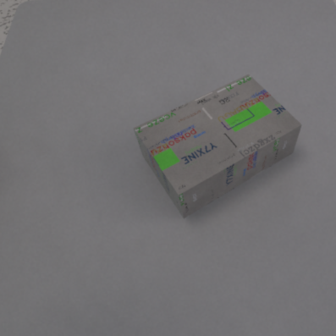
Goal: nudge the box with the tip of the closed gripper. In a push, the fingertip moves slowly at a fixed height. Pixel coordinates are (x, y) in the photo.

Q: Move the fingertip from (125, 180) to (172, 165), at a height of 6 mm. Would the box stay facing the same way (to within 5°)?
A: Yes
